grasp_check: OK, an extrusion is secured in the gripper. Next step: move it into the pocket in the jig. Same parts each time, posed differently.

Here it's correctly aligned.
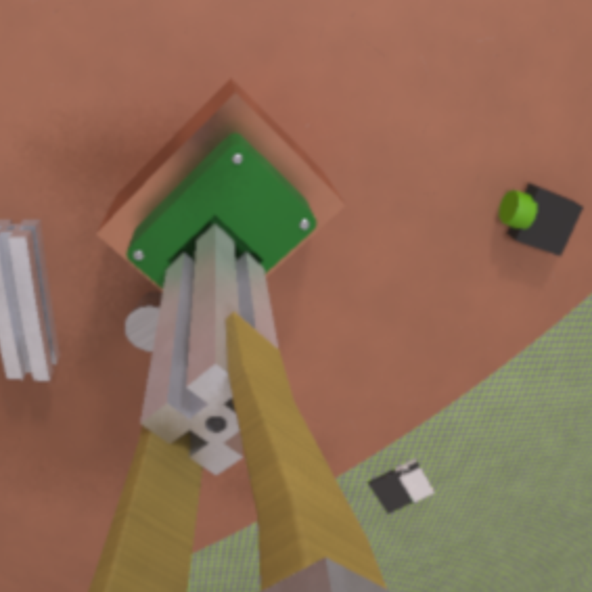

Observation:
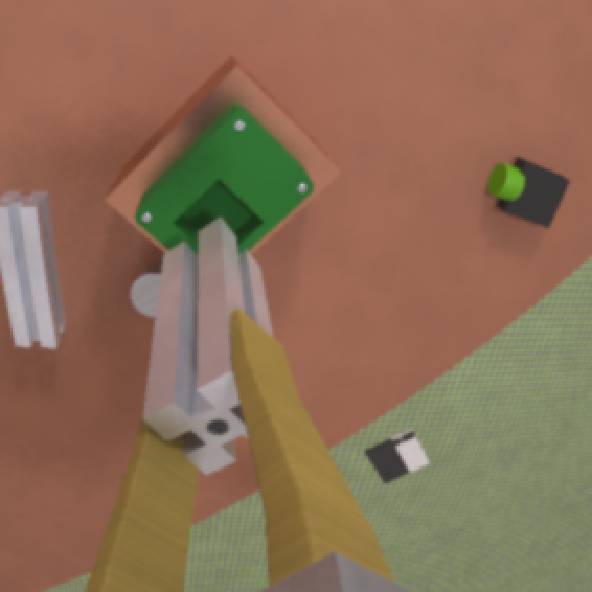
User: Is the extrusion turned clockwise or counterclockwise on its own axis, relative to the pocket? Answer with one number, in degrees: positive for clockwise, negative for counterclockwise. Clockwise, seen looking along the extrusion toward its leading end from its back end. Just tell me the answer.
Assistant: 9.6
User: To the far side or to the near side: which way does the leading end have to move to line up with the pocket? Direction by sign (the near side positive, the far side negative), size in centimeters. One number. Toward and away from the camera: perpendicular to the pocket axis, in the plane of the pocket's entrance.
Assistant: 0.60

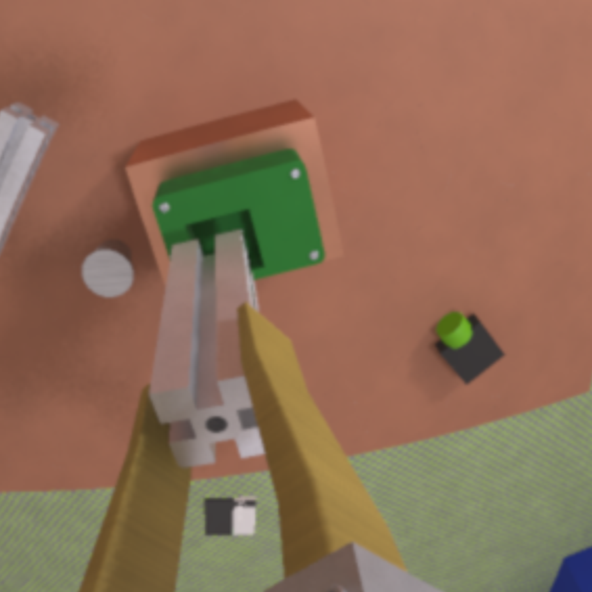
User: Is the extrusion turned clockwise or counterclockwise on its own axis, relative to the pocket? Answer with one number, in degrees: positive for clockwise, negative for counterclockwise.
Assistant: 1.4
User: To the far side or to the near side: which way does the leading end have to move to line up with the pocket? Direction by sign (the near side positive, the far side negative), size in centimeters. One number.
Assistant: 0.00

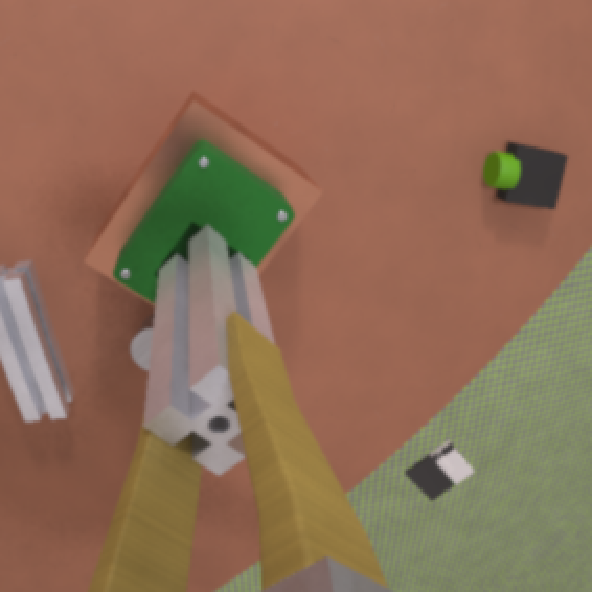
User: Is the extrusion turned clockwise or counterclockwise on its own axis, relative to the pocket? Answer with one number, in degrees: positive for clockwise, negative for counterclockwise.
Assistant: 9.2
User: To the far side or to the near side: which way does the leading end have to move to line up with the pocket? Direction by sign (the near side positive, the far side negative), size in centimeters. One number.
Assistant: -0.24

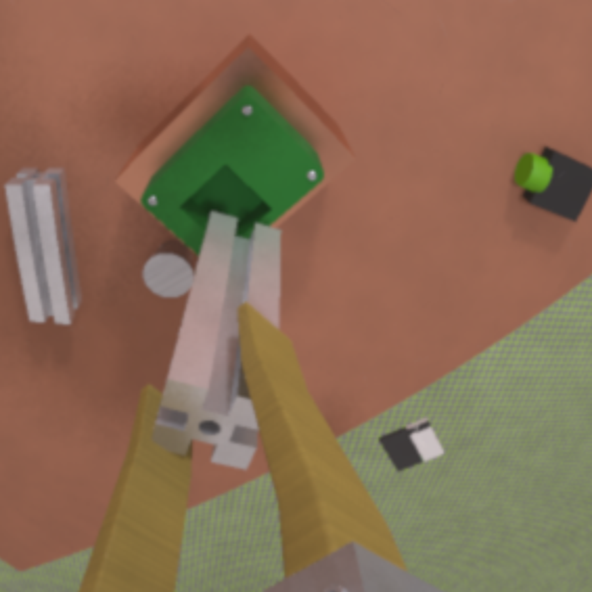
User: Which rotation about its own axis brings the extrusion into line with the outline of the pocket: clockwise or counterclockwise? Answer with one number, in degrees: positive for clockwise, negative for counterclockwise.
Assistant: 30.5
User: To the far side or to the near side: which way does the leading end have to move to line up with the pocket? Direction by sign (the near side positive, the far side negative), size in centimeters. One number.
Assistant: 0.69

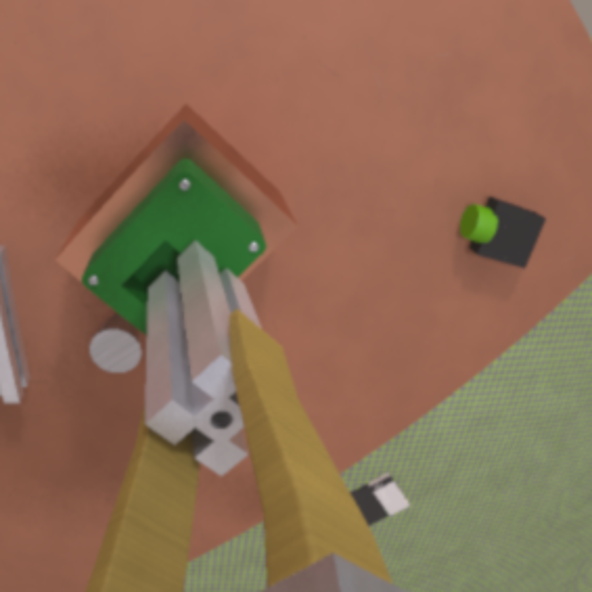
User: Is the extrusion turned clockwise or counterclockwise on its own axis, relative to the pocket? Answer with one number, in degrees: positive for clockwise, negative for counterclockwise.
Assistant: 0.8
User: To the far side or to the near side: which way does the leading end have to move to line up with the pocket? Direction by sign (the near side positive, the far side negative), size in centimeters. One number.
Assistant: -0.47

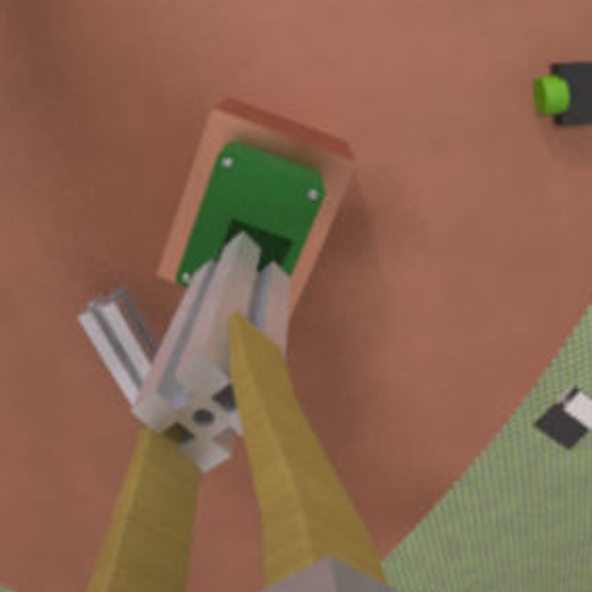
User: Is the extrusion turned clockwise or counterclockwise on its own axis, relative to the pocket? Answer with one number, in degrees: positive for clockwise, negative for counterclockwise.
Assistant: 26.0
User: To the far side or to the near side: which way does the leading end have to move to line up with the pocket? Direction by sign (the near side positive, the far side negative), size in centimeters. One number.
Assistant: -0.13

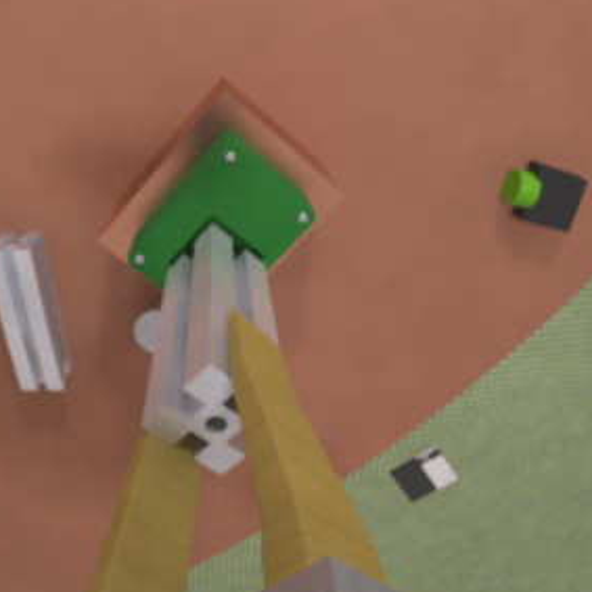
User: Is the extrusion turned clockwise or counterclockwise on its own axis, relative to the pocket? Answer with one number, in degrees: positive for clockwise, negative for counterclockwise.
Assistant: 0.0
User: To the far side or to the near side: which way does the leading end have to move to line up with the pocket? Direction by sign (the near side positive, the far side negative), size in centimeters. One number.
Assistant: -0.01
